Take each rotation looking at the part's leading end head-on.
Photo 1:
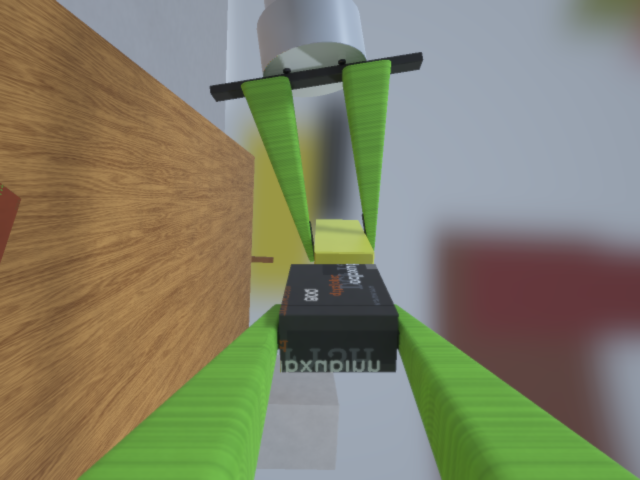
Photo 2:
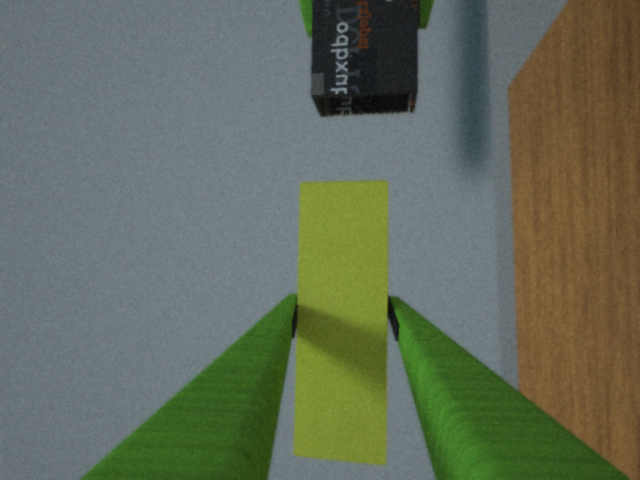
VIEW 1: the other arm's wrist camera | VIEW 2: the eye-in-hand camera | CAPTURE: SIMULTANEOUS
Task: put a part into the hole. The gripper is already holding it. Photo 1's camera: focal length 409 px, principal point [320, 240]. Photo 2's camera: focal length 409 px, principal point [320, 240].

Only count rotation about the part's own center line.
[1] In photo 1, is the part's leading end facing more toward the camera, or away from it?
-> toward
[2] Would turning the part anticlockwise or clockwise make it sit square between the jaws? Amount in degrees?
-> anticlockwise, 9.4 deg
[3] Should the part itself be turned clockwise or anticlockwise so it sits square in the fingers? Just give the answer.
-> anticlockwise
